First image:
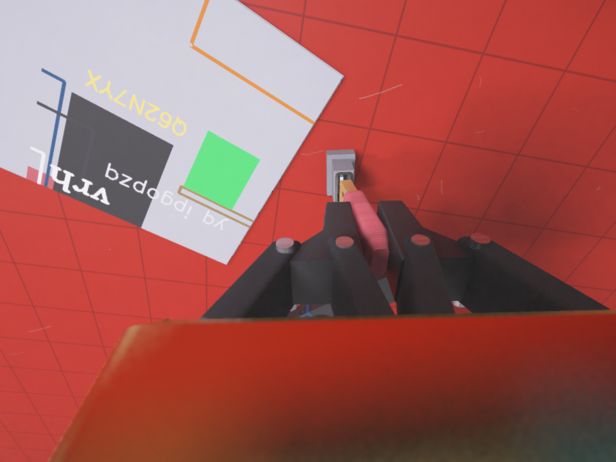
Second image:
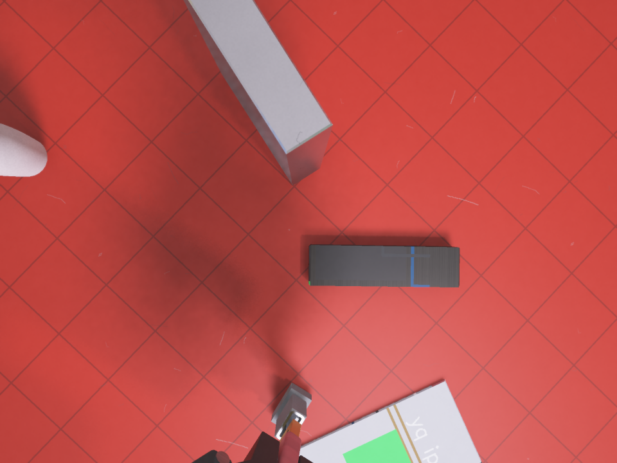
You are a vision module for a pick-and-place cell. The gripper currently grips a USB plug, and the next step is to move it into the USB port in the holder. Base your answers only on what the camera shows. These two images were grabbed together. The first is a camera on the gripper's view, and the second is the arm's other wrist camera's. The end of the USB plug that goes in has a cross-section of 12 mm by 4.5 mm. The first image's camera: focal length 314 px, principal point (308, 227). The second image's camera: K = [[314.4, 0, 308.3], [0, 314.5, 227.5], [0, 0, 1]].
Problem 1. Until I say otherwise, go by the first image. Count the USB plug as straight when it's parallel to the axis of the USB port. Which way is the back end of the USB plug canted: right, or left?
It's canted right.
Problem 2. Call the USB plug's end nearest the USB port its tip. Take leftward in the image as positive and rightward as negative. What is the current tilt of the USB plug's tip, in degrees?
7°
